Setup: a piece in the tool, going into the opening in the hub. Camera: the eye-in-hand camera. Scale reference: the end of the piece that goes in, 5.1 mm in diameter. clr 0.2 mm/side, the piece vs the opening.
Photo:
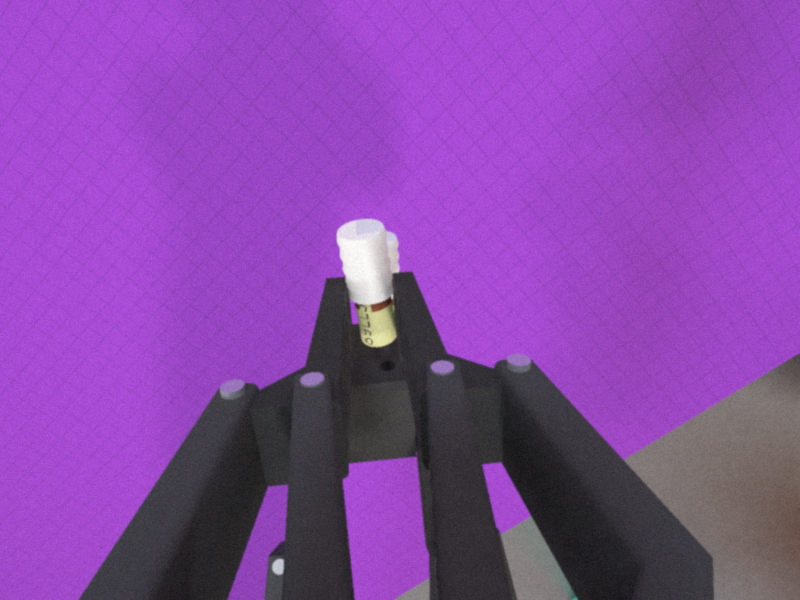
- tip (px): (382,354)
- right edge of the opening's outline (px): (395,365)
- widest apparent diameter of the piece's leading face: 15 px
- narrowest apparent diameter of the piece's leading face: 10 px
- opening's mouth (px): (387,365)
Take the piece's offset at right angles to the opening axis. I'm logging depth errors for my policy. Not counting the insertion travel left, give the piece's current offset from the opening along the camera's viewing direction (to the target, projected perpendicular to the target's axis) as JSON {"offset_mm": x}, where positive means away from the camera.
{"offset_mm": -2}
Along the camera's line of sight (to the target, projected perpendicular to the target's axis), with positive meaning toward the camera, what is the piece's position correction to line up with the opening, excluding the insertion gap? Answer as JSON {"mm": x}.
{"mm": -2}
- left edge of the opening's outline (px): (379,366)
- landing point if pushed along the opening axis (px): (383,369)
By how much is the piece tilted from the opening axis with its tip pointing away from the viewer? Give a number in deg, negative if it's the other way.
3
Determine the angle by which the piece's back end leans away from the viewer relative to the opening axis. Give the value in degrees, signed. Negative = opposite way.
-3
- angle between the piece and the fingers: 80 degrees
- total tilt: 5 degrees
